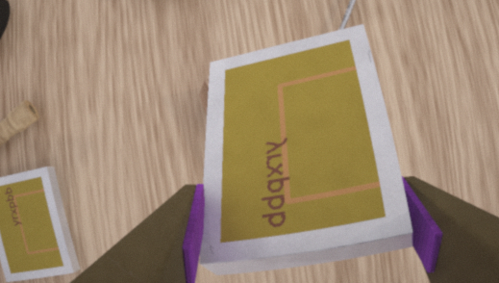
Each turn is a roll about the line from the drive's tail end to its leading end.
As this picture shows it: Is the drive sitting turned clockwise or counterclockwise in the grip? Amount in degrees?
Counterclockwise, 18°
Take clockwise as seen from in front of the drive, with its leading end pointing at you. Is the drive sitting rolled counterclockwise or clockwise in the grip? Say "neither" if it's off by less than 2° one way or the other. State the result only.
Clockwise
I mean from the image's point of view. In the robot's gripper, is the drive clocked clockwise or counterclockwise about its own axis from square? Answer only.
Counterclockwise
